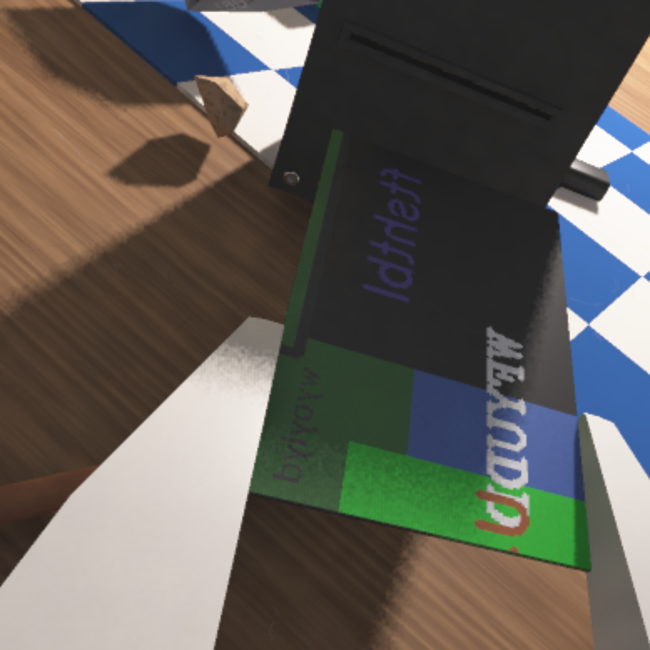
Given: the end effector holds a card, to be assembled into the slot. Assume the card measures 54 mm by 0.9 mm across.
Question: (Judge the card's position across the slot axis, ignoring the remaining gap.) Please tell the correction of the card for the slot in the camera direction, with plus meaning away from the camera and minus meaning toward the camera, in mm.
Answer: -6.3 mm
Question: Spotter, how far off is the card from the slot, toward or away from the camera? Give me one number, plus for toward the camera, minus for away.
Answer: -6.3 mm
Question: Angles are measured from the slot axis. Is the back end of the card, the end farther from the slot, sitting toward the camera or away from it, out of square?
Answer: Away from it
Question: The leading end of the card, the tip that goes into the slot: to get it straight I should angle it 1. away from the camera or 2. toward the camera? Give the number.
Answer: 1
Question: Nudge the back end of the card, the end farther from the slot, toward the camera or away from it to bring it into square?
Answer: Toward the camera
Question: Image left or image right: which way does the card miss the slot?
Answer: Image left
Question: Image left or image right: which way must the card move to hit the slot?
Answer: Image right
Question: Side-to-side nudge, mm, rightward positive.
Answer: 1.7 mm
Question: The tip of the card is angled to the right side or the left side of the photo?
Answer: It is angled to the right side.
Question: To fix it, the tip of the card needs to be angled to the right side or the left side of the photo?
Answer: It needs to be angled to the left side.
